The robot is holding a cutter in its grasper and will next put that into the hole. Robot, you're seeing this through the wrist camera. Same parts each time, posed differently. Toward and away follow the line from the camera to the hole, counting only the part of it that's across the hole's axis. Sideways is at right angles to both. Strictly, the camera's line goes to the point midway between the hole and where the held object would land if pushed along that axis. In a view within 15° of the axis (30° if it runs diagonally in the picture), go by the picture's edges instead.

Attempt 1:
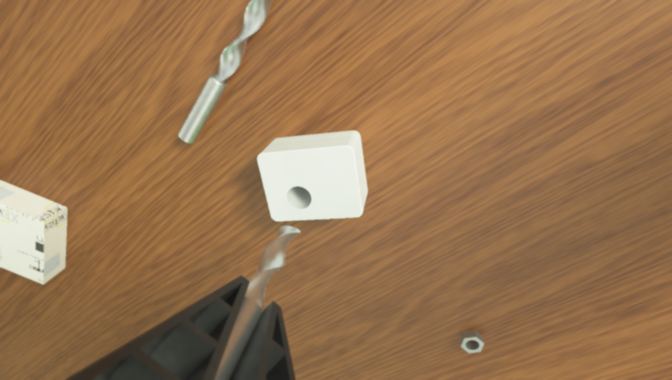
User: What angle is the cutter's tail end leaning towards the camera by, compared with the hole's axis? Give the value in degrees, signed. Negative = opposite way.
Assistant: 0

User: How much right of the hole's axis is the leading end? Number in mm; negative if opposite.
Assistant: 3.8

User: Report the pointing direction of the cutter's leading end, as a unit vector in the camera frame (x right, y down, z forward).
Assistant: [0.18, -0.42, 0.89]

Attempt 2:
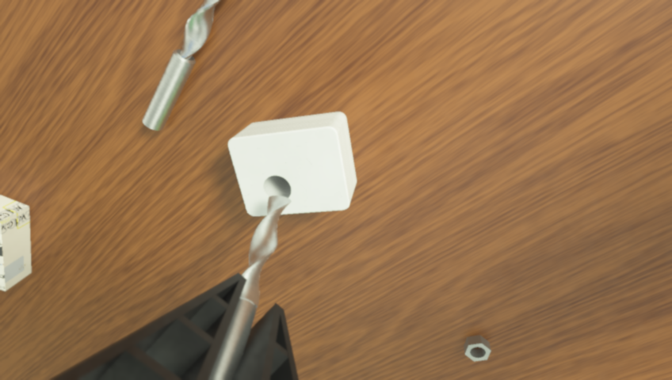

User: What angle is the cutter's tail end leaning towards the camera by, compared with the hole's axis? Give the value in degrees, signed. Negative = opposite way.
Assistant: -15

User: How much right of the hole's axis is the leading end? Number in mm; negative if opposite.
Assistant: 3.8

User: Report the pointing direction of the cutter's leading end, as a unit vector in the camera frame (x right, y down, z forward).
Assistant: [0.15, -0.68, 0.72]

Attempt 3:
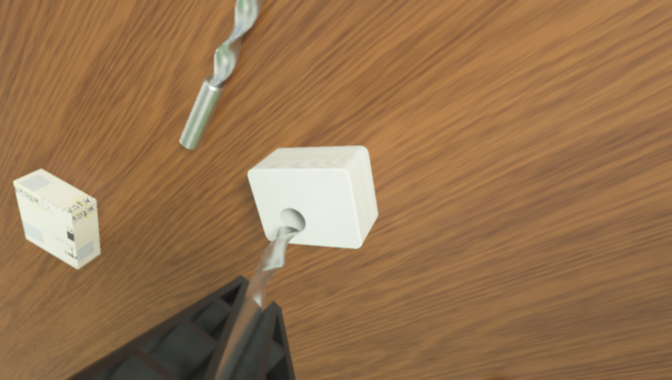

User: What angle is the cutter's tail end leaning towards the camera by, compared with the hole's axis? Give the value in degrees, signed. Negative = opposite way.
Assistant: 11

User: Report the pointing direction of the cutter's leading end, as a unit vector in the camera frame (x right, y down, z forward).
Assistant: [0.17, -0.42, 0.89]

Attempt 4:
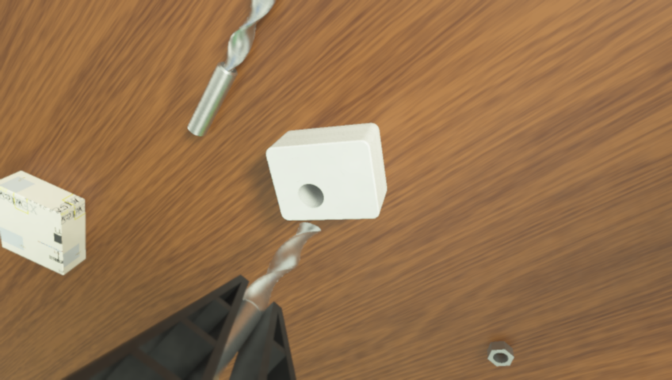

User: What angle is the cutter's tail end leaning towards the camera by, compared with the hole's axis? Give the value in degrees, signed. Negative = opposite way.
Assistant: -5

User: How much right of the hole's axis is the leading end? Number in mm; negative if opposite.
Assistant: 7.8

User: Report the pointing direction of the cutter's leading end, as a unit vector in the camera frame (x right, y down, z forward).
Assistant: [0.36, -0.47, 0.81]

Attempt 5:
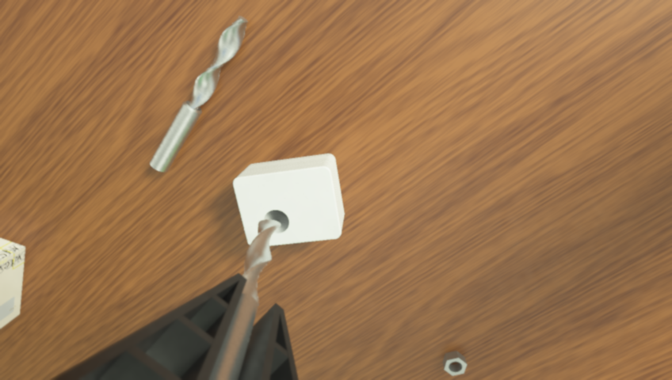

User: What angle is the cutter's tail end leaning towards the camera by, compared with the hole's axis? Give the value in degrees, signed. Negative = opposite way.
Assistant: -5

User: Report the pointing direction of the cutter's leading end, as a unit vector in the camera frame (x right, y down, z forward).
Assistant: [0.03, -0.45, 0.89]

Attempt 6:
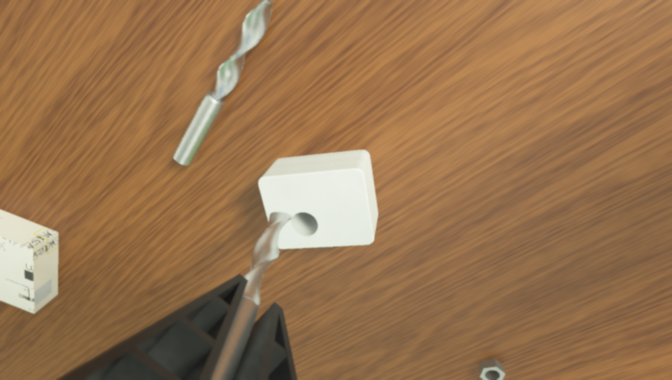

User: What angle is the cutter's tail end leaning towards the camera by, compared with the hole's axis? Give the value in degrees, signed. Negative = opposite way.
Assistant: -6

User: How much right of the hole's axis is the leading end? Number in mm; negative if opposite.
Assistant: -11.7

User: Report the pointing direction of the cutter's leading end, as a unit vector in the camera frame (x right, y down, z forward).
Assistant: [0.13, -0.54, 0.83]

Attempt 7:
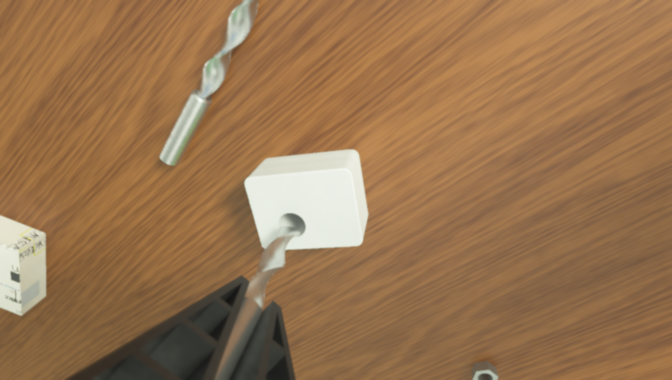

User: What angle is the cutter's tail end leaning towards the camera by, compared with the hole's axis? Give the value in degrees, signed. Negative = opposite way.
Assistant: 0

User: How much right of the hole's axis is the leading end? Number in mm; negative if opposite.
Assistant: 0.0

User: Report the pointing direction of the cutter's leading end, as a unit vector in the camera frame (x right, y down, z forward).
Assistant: [0.17, -0.42, 0.89]

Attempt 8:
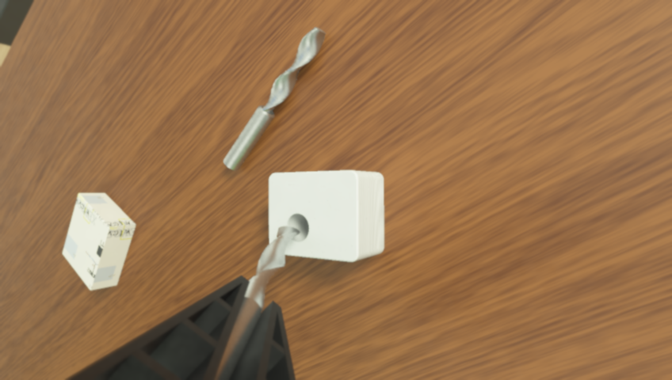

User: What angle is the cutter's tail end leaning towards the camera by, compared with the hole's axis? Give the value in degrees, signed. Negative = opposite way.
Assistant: 18

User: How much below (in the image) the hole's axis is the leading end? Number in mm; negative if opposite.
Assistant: 0.9

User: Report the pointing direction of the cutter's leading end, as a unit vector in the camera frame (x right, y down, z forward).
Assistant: [0.17, -0.42, 0.89]
